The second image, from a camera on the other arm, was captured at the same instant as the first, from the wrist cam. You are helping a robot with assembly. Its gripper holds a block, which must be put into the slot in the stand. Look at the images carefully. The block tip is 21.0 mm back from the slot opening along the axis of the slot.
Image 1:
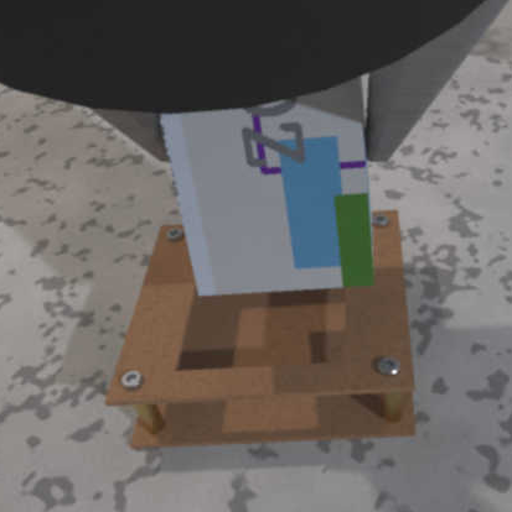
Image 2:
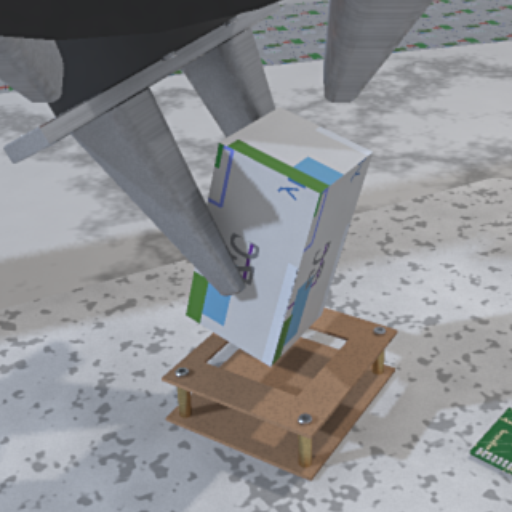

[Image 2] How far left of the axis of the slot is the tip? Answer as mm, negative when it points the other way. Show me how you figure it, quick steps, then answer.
Tip at [255, 315], slot at [277, 349]
Gap along the axis ≈ 21.0 mm
Pushed straight in, it lands at [256, 361]
Its miss has a component of 21.4 px left
Scale that way ≈ 2.59 px/mm
Offset = 21.4 / 2.59 = 8.3 mm
Answer: 8.3
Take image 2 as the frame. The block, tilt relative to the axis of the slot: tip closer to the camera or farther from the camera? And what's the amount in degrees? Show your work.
If it were straight, the block would be seen about 57° from end-on
It's seen about 49° from end-on
Its tail end leans 57 - 49 = 8° closer to the camera, so its tip points farther from the camera
Answer: 8° farther
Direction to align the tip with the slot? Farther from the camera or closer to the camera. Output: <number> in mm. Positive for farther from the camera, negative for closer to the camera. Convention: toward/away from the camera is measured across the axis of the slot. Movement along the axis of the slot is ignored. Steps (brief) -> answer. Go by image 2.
Image 2: tip at [255, 315], slot at [277, 349]
Image 1: tip at [293, 249], slot at [266, 303]
Let g be the gap along the axis, d the offset away from image 2's camera, and s the offset to the right in image 2
s ≈ -8.3 mm
In image 2 it looks 12.9 mm out along the axis: 0.81 g + 0.59 d + 0.01 s = 12.9
In image 1 it looks 9.1 mm across the axis (right is positive): -0.95 d - 0.3 s = 9.1
Solving: g = 21.1 mm, d = -7.0 mm
Answer: 7.0
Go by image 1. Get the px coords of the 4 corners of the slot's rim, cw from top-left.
[202, 254], [345, 245], [345, 361], [174, 371]
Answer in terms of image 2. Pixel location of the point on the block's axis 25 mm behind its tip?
[268, 262]
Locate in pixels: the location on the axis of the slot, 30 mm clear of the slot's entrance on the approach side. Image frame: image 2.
[276, 284]
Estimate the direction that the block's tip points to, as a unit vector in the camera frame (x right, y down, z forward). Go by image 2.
[-0.21, 0.80, 0.56]
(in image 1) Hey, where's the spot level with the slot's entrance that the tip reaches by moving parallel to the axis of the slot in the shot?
[305, 309]
